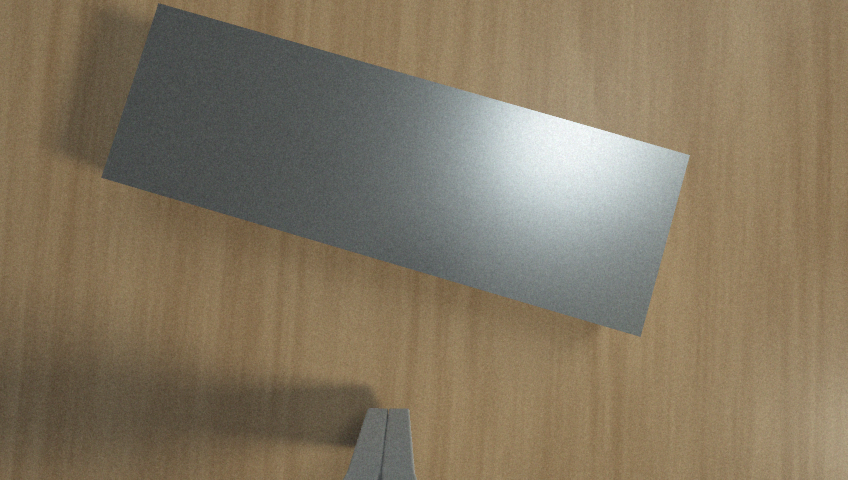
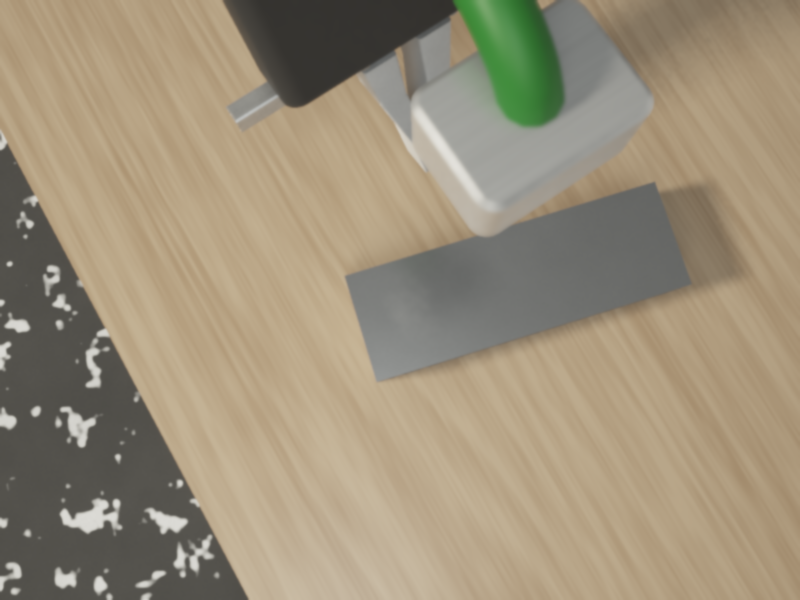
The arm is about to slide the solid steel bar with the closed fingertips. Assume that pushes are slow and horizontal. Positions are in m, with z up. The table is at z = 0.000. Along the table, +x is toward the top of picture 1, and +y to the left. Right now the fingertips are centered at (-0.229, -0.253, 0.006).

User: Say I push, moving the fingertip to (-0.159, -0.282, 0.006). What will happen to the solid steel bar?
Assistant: It slides, and turns counterclockwise by about 30° (seen from above).
